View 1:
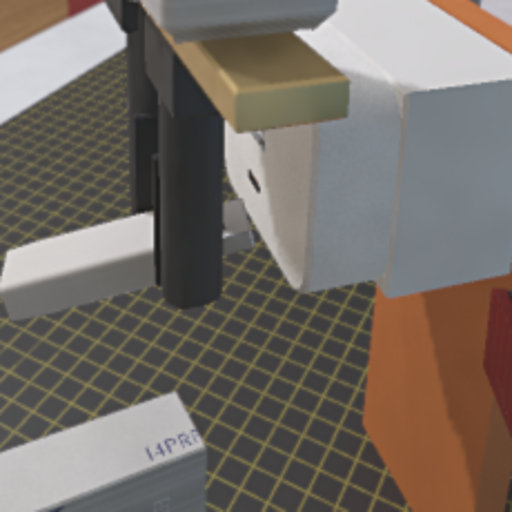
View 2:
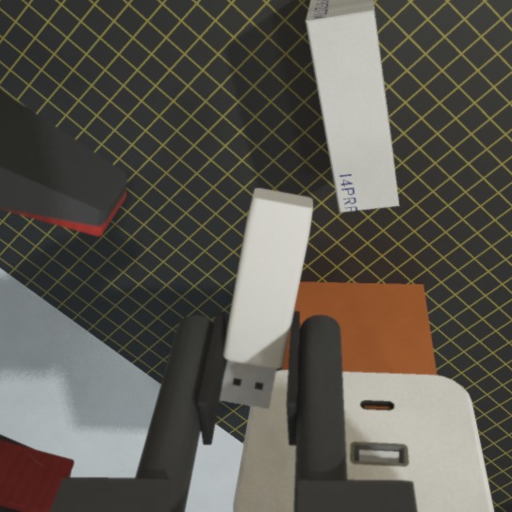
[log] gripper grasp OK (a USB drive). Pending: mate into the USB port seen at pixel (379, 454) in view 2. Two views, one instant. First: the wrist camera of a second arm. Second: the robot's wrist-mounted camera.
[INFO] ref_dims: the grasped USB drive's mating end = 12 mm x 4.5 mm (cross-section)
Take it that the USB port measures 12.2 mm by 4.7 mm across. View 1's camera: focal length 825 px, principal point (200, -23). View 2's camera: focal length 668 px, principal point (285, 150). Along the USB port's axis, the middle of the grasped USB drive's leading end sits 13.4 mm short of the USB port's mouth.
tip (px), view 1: (248, 222)
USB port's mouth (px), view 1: (256, 128)
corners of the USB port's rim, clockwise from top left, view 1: (248, 108), (265, 132), (264, 149), (247, 125)
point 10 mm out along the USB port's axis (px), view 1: (217, 133)
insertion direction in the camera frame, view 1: [0.96, -0.08, 0.27]
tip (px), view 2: (244, 399)
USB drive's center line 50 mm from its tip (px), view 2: (282, 204)
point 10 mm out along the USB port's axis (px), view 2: (379, 424)
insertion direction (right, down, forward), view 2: [0.04, 0.90, 0.44]
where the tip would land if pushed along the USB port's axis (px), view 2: (248, 439)
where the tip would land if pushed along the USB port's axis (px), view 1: (307, 212)
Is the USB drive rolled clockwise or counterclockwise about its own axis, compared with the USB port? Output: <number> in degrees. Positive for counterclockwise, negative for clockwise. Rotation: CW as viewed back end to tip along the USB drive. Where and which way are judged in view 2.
3
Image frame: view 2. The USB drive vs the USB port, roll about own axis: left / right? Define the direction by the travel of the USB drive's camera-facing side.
right
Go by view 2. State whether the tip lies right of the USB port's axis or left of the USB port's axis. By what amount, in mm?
left, 32.0 mm
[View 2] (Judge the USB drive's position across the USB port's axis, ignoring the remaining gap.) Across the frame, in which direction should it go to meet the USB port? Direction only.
right
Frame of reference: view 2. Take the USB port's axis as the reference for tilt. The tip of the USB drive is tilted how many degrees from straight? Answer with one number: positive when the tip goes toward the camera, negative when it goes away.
+14°
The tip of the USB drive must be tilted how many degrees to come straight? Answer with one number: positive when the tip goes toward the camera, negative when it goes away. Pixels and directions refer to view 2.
-14°
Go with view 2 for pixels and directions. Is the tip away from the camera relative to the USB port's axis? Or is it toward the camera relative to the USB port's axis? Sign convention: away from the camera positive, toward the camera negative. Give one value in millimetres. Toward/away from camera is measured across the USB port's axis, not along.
5.3
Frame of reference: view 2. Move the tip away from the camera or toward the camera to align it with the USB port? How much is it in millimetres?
toward, 5.3 mm
